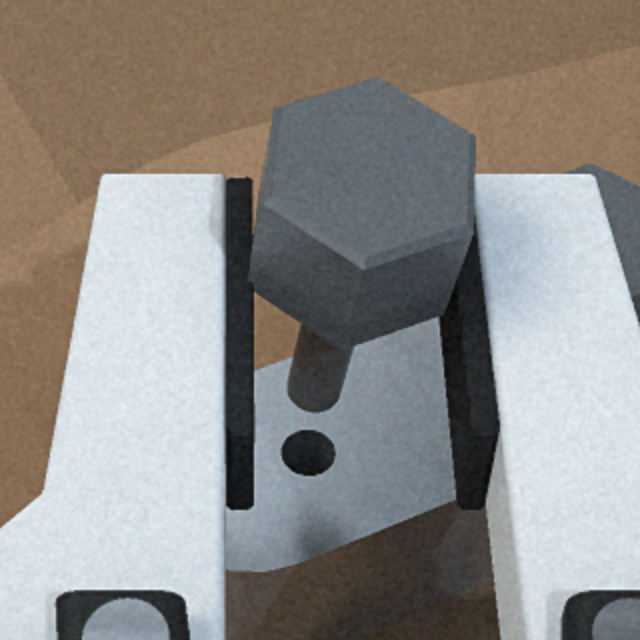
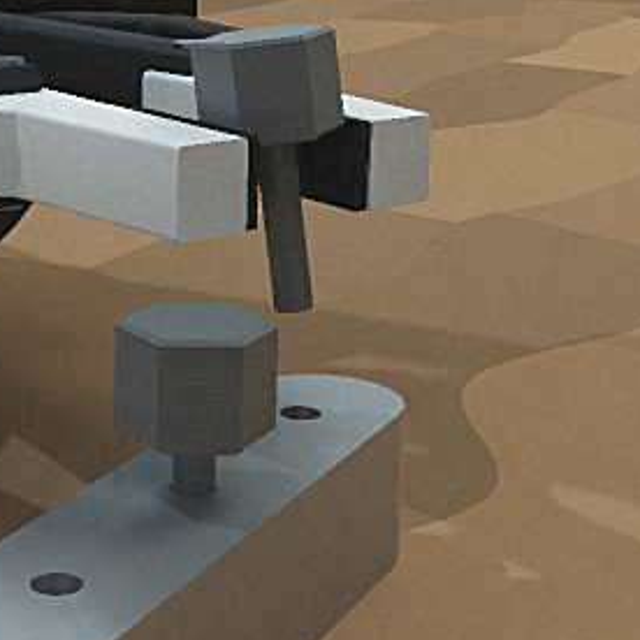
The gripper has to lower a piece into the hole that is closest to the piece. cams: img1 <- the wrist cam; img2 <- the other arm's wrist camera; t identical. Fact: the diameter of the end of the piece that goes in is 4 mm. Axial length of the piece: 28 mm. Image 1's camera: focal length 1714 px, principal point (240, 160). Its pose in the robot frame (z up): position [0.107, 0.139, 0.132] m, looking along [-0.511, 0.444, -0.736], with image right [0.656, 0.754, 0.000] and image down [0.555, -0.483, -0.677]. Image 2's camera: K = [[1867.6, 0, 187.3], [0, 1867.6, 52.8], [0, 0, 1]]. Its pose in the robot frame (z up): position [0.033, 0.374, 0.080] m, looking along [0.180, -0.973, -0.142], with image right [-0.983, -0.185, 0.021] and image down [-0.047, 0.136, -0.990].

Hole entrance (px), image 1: (308, 452)
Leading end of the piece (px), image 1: (313, 388)
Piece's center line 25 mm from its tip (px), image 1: (364, 194)
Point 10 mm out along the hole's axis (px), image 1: (312, 378)
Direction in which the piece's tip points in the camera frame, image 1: [-0.09, 0.59, 0.80]
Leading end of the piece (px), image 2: (294, 307)
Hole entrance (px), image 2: (300, 413)
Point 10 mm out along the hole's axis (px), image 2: (303, 317)
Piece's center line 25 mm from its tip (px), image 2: (265, 65)
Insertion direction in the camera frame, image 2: [-0.02, 0.99, 0.14]
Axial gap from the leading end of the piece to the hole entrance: 10.7 mm
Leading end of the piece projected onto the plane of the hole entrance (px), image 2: (291, 409)
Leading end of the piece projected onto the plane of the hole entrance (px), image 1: (309, 467)
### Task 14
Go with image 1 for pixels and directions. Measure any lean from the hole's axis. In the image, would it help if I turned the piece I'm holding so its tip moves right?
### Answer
Yes
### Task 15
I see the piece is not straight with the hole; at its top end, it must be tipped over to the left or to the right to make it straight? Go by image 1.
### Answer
It must be tipped to the left.
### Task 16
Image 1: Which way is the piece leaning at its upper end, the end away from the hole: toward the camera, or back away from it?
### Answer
Toward the camera
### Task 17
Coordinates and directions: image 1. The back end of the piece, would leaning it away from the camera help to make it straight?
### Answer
Yes
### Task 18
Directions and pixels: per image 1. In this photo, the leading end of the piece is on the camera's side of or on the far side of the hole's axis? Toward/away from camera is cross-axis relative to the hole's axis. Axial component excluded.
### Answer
Camera's side
